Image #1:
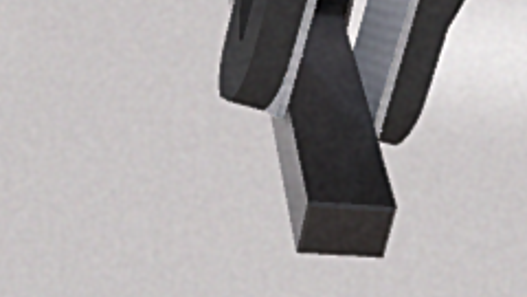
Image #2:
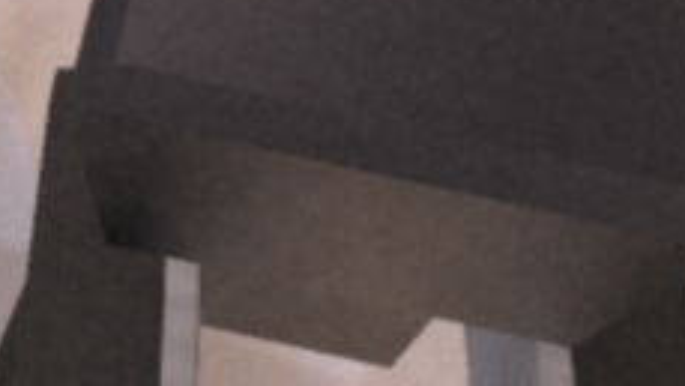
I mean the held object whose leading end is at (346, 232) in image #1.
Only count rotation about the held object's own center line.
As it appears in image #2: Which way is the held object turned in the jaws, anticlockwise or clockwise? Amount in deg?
Clockwise, 12°

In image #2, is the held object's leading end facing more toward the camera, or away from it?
Away

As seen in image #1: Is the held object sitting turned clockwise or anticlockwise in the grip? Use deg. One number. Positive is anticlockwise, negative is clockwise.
+12

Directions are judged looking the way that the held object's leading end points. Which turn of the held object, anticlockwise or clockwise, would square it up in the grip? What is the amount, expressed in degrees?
Anticlockwise, 12°
